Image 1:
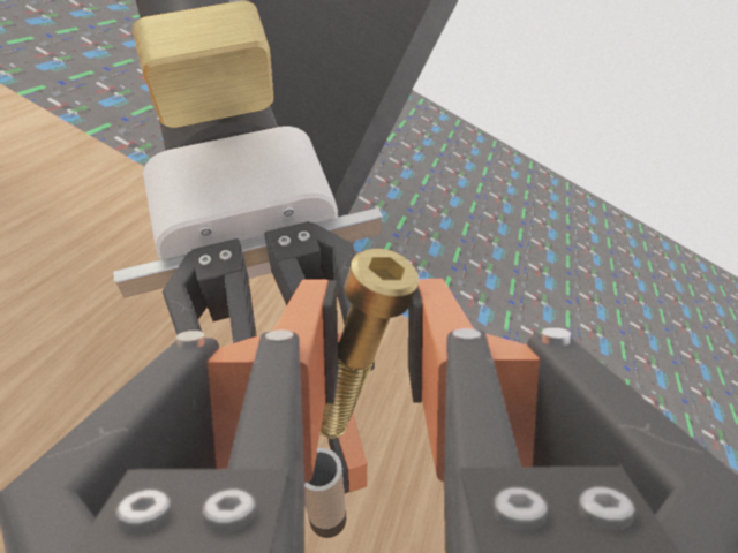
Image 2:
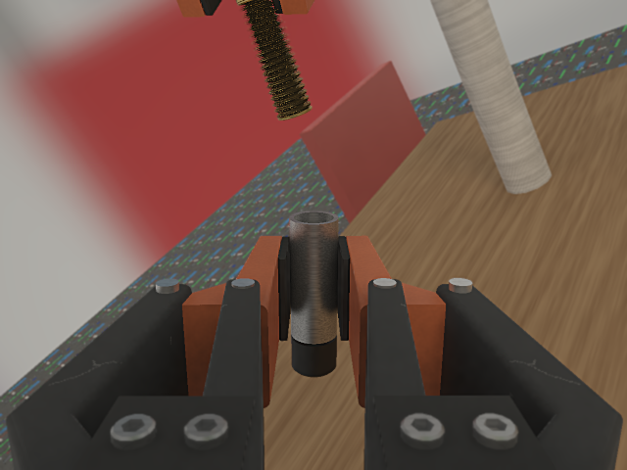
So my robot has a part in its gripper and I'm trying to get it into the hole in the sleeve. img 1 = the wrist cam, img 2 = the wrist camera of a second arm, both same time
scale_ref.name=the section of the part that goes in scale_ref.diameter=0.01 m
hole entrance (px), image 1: (319, 468)
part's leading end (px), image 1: (329, 424)
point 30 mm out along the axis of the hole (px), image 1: (311, 425)
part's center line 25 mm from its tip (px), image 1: (351, 365)
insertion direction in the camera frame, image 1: [0.01, 0.63, 0.78]
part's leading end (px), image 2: (295, 114)
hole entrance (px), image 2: (313, 217)
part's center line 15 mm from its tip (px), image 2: (276, 57)
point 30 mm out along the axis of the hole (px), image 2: (313, 107)
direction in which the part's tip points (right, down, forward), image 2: [0.31, 0.87, 0.38]
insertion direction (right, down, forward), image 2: [0.00, 0.95, 0.31]
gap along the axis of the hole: 28 mm
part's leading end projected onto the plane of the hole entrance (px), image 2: (296, 217)
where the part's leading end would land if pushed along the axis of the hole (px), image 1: (334, 464)
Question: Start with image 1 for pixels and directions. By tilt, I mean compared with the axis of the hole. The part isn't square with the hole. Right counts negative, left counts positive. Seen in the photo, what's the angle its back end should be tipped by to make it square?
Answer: 17°
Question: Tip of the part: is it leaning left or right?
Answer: Left.
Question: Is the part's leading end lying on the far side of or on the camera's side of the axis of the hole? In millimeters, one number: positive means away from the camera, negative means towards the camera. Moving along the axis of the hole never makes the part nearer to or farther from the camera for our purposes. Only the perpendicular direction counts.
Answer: 0
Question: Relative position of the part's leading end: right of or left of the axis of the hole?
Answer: right
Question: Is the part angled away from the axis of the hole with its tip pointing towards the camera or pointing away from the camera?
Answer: towards
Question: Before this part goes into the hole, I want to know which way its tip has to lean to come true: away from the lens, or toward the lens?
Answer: Away from the lens
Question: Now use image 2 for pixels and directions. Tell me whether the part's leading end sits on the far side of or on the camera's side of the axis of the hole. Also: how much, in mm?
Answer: 0 mm
